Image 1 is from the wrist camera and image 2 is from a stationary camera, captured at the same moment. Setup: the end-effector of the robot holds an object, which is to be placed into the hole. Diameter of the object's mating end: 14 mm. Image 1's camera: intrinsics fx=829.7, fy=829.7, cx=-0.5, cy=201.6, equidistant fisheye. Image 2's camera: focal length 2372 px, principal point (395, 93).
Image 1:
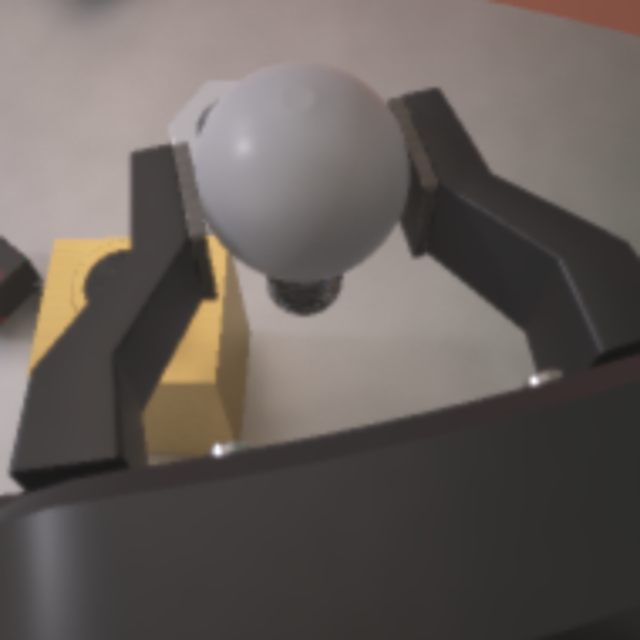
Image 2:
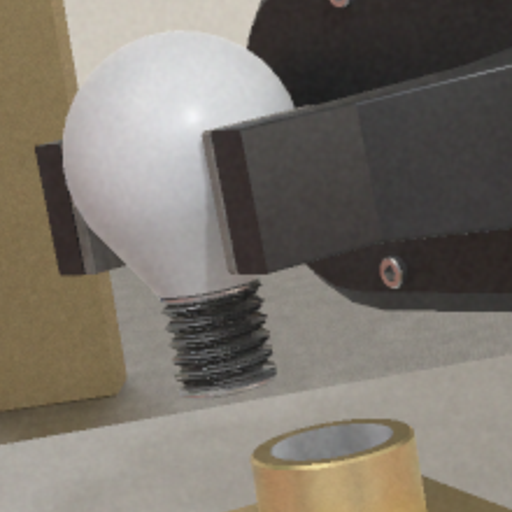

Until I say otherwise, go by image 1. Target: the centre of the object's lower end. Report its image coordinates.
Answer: (304, 283)

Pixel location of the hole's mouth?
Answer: (121, 283)

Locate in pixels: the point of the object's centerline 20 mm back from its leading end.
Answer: (303, 219)

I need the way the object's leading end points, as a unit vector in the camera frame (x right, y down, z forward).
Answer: [0.31, 0.58, 0.76]

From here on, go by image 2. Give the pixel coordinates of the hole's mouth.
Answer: (331, 441)

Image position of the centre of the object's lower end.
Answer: (228, 387)

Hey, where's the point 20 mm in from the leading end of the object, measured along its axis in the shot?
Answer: (200, 241)

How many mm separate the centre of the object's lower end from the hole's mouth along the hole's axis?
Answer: 1.5 mm

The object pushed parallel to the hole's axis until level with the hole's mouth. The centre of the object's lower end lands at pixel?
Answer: (230, 397)

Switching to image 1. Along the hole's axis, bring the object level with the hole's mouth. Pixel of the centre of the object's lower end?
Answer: (304, 287)

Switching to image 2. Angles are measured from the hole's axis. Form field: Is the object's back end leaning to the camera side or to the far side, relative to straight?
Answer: The back end leans 2° to the far side.

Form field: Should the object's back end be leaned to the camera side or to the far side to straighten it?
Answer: The back end should be leaned 2° to the camera side.

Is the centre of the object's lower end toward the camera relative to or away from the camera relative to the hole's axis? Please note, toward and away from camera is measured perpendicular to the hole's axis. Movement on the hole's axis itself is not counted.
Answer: away

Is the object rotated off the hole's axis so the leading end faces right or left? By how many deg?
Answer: 2 degrees right

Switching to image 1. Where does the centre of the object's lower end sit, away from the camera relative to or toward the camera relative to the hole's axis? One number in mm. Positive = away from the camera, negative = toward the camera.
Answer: -12.4
